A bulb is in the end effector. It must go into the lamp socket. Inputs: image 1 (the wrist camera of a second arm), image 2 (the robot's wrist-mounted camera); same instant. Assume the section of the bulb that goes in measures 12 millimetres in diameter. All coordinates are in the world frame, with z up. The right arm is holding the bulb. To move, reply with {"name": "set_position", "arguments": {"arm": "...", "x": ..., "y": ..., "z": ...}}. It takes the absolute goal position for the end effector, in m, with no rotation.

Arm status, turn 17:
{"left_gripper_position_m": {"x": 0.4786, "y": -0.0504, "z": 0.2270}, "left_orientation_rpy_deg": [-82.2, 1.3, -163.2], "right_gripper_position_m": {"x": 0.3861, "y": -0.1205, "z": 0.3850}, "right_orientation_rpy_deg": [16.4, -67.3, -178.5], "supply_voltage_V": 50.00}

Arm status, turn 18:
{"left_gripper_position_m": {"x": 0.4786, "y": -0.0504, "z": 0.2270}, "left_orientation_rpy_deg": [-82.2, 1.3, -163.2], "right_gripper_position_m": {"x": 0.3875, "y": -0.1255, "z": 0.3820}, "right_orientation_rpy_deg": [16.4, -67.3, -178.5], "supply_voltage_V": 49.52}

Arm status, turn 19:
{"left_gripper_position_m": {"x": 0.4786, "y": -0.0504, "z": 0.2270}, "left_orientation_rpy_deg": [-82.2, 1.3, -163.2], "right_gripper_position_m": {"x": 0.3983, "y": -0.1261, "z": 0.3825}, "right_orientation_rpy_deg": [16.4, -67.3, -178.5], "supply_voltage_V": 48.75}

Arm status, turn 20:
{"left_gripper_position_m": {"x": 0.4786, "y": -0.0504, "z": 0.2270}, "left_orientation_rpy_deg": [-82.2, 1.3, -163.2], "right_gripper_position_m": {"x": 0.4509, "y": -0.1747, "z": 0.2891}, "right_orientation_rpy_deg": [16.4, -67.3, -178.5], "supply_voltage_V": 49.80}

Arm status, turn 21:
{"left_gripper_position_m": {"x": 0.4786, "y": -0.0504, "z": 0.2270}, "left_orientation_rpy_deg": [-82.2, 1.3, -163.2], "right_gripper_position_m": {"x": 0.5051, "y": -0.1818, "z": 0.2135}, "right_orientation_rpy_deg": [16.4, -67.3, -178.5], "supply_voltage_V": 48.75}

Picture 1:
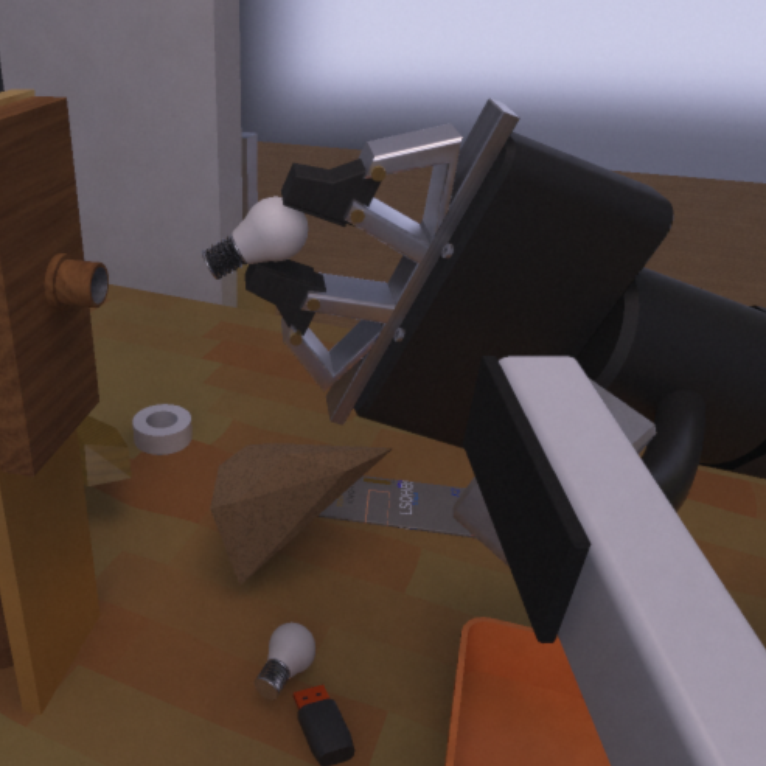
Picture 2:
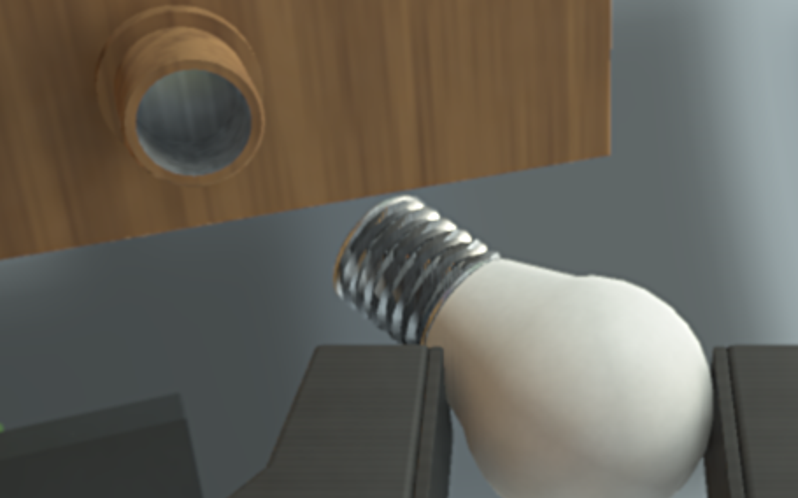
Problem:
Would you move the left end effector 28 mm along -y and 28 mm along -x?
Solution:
{"name": "set_position", "arguments": {"arm": "left", "x": 0.4506, "y": -0.0784, "z": 0.2270}}

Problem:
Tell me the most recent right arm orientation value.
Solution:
[16.4, -67.3, -178.5]
